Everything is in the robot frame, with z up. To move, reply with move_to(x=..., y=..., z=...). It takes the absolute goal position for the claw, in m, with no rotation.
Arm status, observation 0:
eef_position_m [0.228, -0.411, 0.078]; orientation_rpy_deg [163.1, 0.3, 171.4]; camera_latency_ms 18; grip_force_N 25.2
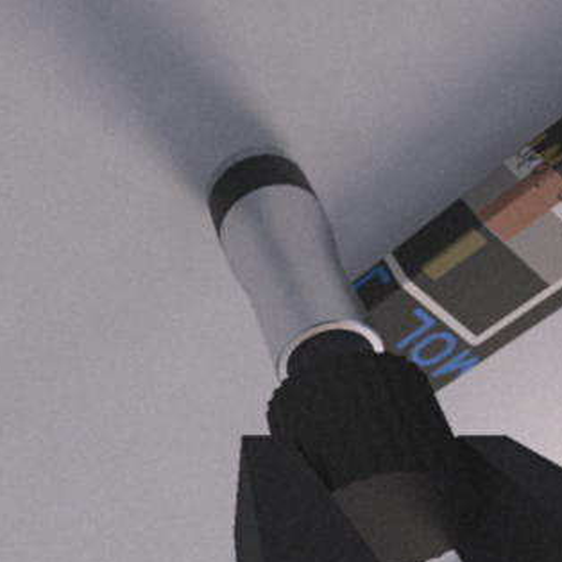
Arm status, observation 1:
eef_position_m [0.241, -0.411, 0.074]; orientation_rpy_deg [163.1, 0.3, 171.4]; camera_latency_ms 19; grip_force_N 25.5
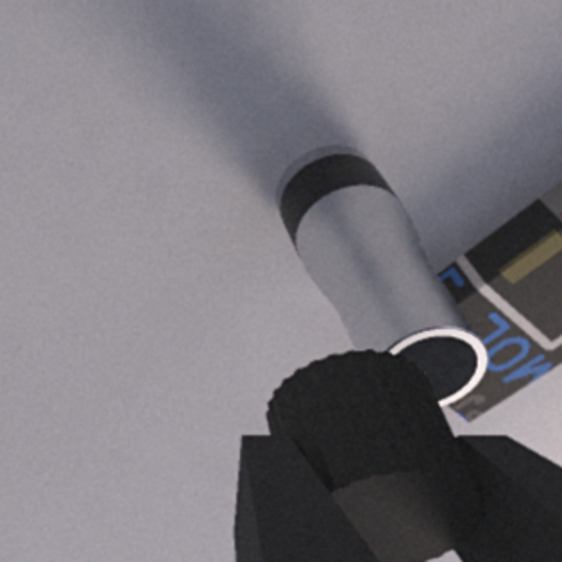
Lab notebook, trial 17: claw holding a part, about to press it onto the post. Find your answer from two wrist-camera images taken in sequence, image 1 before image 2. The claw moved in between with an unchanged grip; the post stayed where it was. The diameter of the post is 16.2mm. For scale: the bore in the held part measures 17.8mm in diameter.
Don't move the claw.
move_to(x=0.241, y=-0.411, z=0.074)

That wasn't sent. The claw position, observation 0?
[0.228, -0.411, 0.078]

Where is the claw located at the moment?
[0.241, -0.411, 0.074]
